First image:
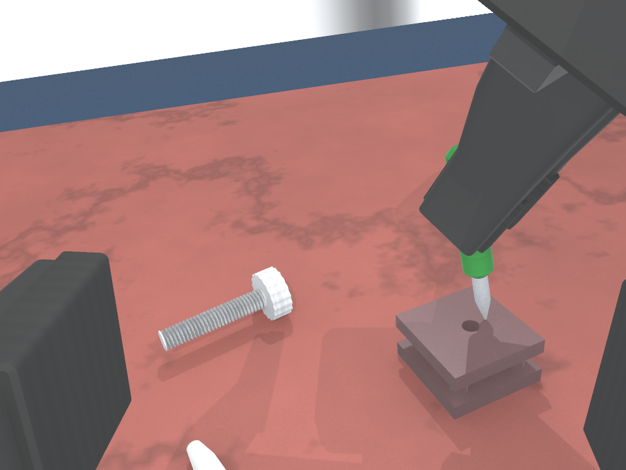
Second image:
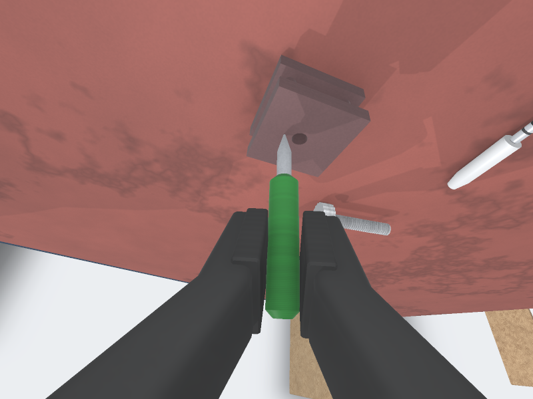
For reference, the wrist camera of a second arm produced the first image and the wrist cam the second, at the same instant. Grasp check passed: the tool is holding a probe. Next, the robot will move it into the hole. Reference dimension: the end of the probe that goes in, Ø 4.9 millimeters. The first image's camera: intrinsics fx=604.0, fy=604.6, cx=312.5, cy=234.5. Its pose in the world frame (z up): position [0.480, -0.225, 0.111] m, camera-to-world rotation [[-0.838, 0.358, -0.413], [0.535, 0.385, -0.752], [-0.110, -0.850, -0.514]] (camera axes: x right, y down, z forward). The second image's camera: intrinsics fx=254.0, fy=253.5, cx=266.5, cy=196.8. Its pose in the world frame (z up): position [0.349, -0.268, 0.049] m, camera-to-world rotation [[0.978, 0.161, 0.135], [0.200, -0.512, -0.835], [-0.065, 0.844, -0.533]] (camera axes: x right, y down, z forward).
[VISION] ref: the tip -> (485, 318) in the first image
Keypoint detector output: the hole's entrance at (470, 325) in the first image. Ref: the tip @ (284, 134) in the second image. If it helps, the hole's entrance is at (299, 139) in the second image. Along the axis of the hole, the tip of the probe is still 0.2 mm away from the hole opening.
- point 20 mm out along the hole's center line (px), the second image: (299, 184)
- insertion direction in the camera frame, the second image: [0.06, -0.84, 0.53]
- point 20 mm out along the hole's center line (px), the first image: (472, 274)
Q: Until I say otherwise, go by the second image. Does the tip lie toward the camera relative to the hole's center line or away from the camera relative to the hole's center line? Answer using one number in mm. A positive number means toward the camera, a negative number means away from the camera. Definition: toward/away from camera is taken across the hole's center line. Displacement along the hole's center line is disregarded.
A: +2.2
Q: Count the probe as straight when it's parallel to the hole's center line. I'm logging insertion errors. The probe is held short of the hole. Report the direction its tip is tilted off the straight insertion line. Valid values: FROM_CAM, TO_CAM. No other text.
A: TO_CAM
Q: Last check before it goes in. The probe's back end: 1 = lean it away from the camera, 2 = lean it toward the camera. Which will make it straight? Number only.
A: 2
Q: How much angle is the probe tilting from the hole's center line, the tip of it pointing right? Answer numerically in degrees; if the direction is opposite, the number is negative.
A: -1
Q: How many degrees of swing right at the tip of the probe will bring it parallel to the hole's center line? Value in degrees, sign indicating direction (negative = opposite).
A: +1
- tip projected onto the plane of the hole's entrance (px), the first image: (485, 319)
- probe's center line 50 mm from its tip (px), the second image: (282, 282)
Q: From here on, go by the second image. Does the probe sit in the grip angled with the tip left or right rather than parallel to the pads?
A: left
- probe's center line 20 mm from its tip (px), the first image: (477, 265)
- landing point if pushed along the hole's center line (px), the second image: (284, 134)
